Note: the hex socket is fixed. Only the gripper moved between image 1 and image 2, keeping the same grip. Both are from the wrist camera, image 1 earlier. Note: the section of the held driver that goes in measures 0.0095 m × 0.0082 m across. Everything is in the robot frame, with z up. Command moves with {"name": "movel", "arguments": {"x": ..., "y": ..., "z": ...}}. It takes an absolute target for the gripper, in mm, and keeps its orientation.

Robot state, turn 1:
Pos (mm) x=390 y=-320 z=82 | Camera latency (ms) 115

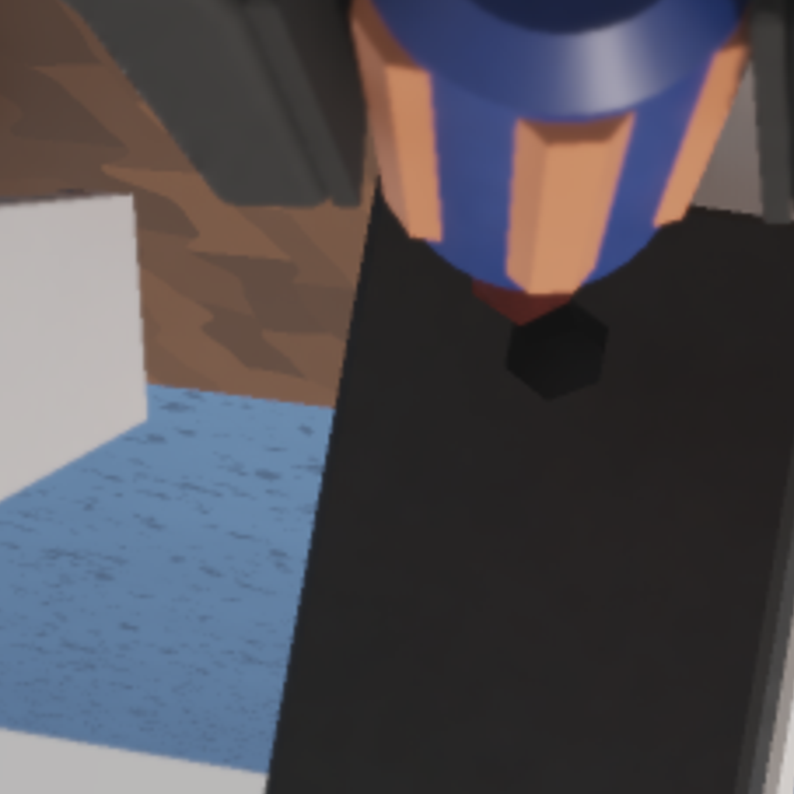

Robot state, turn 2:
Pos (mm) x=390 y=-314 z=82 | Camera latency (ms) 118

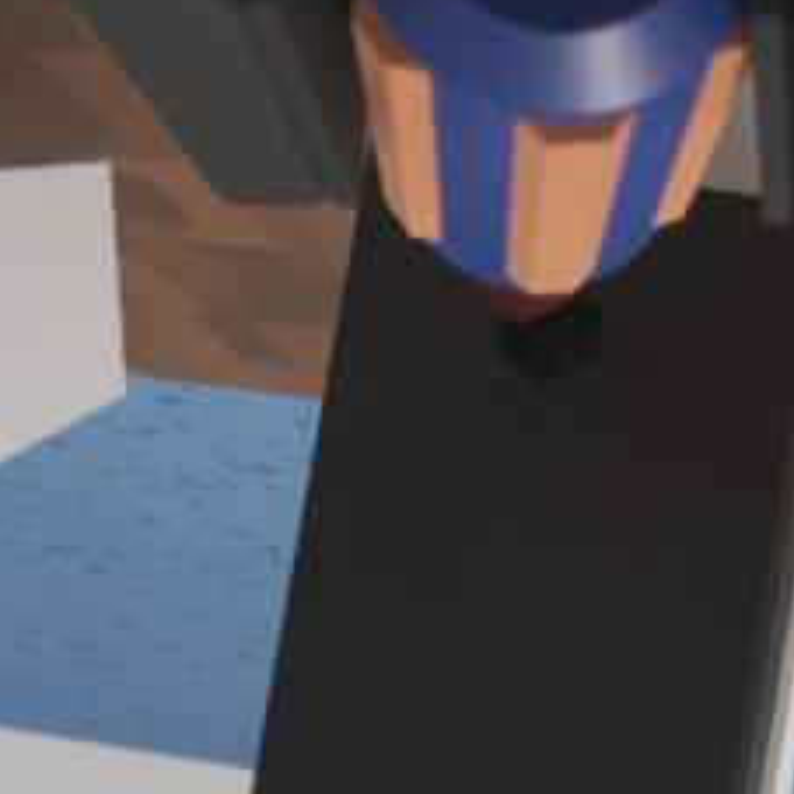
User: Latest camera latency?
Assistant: 118 ms
